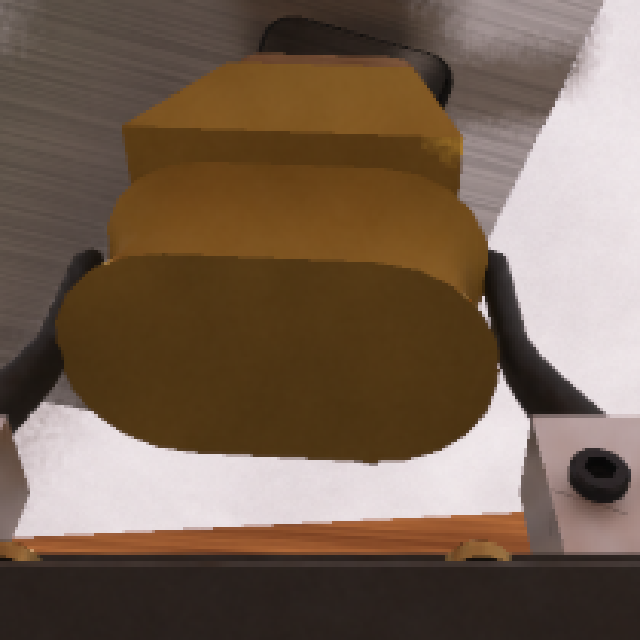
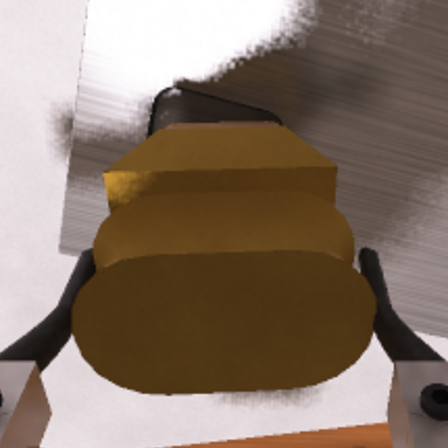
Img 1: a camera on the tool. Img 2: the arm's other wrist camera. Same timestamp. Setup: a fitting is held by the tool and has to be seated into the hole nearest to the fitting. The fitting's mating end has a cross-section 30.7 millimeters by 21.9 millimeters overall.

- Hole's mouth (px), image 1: (347, 99)
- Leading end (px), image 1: (327, 113)
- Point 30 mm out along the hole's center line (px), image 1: (341, 197)
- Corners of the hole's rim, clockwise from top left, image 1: (271, 13), (457, 64), (413, 175), (244, 132)
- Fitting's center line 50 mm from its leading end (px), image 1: (291, 287)
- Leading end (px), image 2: (224, 161)
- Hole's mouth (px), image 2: (213, 146)
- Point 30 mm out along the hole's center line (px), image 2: (205, 191)
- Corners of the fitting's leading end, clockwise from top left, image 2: (162, 123), (282, 120), (281, 196), (170, 199)
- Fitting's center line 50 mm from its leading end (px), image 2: (226, 276)
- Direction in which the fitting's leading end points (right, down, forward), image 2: [-0.07, -0.56, 0.82]
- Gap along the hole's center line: 7 mm
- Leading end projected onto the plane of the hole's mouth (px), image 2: (225, 152)
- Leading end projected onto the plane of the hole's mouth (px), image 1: (329, 91)
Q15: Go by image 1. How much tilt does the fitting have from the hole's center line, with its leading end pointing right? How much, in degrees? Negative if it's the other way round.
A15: +2.8
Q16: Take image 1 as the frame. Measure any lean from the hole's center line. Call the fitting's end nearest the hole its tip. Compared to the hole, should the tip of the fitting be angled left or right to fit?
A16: Left.
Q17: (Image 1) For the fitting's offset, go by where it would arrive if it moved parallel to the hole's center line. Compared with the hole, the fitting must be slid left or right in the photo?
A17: Right
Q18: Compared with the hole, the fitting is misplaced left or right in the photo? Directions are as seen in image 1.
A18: Left
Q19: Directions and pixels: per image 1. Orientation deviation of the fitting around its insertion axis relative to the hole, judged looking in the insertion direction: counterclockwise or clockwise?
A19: counterclockwise
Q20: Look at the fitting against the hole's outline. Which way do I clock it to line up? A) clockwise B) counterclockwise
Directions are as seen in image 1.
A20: A
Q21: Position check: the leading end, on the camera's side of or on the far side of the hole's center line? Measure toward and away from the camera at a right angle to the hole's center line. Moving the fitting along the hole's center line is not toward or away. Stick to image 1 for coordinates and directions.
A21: Camera's side
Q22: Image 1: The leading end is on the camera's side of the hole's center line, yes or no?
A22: Yes
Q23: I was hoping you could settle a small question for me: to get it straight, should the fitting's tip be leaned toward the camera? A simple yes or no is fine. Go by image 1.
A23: Yes
